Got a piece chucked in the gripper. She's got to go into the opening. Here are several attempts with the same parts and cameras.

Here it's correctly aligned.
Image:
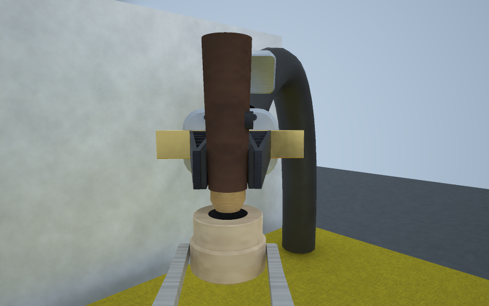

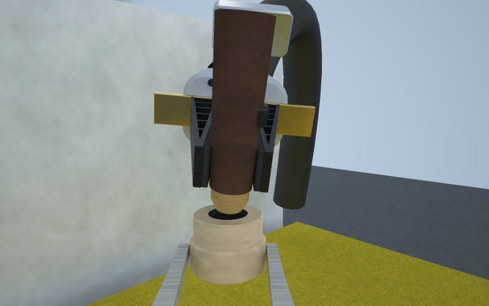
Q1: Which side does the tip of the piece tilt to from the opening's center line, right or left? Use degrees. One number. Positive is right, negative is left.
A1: -5

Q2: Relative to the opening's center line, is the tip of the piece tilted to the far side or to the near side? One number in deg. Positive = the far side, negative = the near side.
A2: 11

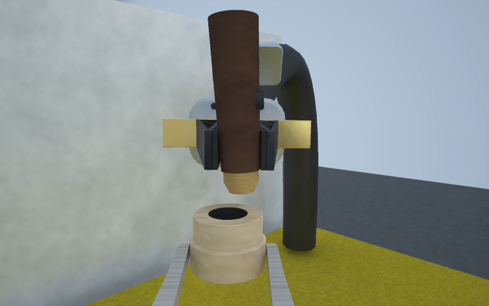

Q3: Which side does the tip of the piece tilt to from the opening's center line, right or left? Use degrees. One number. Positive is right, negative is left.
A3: 3

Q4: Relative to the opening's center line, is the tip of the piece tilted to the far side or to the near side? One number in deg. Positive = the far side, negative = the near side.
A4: 0

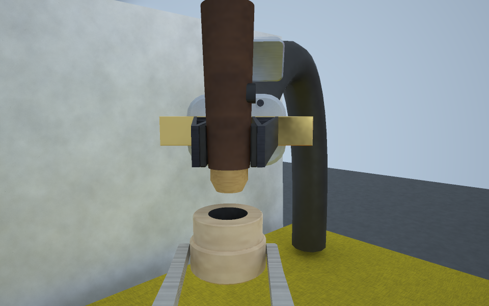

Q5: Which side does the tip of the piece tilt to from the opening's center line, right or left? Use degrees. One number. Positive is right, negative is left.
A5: 0

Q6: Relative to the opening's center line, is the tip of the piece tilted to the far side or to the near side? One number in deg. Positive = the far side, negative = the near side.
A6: -1

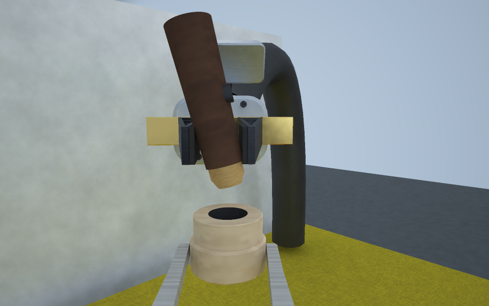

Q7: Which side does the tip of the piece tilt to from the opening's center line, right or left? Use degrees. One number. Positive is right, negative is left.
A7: 14

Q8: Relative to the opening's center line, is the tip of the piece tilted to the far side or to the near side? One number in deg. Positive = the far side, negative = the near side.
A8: -2

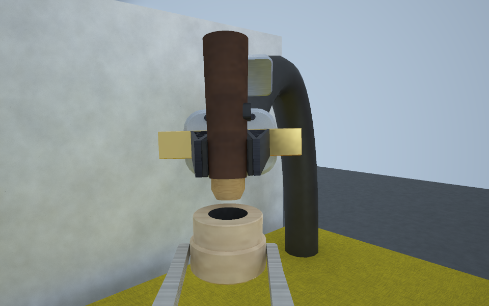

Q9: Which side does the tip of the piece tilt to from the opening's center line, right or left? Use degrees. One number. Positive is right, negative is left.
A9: 1

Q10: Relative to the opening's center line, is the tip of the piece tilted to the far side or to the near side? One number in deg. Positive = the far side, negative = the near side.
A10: -7

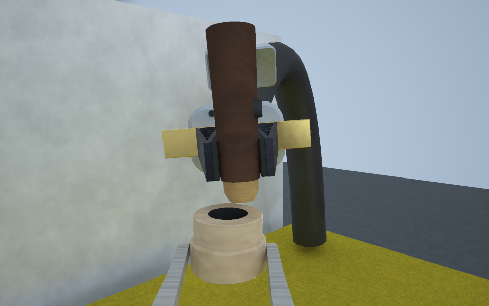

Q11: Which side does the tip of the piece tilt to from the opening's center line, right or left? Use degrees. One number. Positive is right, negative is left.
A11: 4

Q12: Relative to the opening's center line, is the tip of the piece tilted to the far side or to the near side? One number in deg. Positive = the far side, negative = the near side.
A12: -2
